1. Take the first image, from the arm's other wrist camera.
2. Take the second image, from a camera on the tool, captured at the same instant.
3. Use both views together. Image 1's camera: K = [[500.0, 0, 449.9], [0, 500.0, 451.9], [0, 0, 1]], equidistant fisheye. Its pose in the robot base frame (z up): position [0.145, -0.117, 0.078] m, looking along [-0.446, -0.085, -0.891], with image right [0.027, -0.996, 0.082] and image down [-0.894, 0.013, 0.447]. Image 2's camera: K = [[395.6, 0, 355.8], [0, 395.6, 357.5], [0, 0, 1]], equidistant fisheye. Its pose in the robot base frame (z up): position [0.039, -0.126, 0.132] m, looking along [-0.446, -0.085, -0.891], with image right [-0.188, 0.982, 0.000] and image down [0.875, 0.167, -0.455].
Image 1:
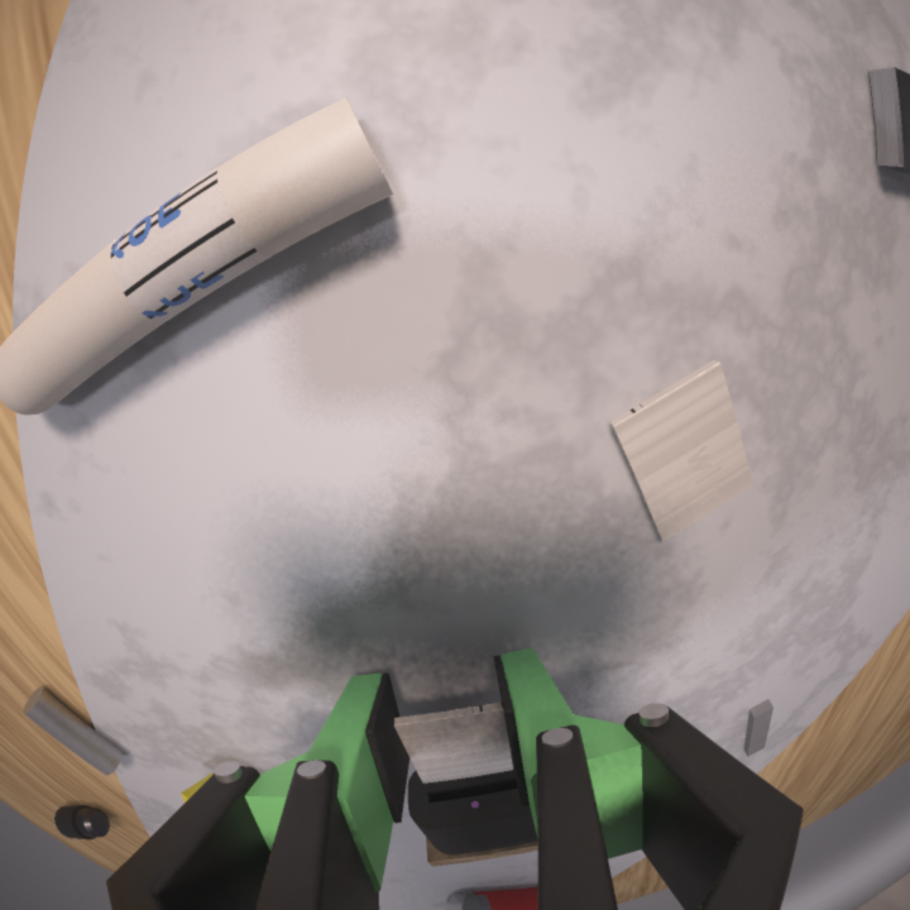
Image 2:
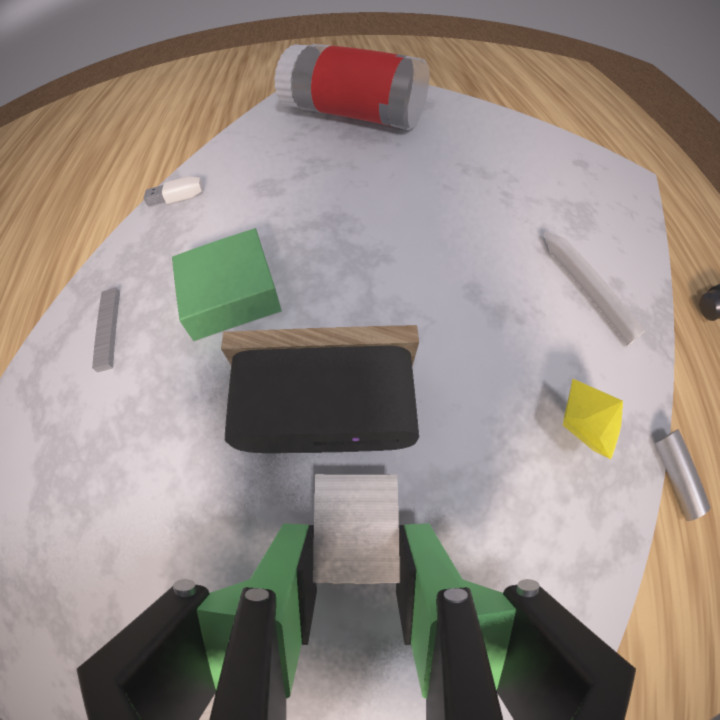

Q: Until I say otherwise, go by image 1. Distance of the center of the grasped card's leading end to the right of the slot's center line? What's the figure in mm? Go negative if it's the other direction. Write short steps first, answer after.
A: Leading end at (467, 774), slot at (473, 790)
Gap along the axis ≈ 9.7 mm
Pushed straight in, it lands at (473, 787)
Its miss has a component of 1.3 px to the right
Scale that way ≈ 3.58 px/mm
Offset = 1.3 / 3.58 = 0.4 mm
=> +0.4

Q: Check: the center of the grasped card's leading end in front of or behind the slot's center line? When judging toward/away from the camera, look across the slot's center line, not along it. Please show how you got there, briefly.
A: Image 1: leading end at (467, 774), slot at (473, 790)
Image 2: leading end at (356, 474), slot at (355, 442)
Let g be the gap along the axis, d the offset away from image 1's camera, and s the offset to the right in image 1
s ≈ 0.4 mm
In image 1 it looks 4.8 mm out along the axis: 0.42 g + 0.91 d = 4.8
In image 2 it looks 9.6 mm out along the axis: 0.97 g + 0.25 d + 0.06 s = 9.6
Solving: g = 9.7 mm, d = 0.8 mm
=> Behind

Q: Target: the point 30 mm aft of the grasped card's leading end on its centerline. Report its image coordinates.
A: (449, 718)

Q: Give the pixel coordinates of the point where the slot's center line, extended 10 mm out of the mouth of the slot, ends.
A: (467, 776)

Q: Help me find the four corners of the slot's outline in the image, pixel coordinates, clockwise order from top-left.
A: (427, 791), (518, 776), (520, 787), (428, 802)

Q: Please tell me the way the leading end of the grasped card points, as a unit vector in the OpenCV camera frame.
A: [0.16, 0.88, 0.46]

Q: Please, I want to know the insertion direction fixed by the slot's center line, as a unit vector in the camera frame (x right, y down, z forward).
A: [0.20, 0.87, 0.45]

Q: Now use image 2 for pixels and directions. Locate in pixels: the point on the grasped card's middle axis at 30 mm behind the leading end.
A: (356, 576)

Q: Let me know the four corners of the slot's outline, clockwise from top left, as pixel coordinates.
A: (312, 442), (399, 439), (397, 442), (313, 445)

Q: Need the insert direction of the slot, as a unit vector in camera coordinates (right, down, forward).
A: [-0.04, -0.89, 0.45]

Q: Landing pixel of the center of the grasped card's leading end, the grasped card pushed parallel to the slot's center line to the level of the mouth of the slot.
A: (355, 443)

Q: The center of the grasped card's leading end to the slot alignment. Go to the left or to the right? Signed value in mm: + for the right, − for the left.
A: +0.2
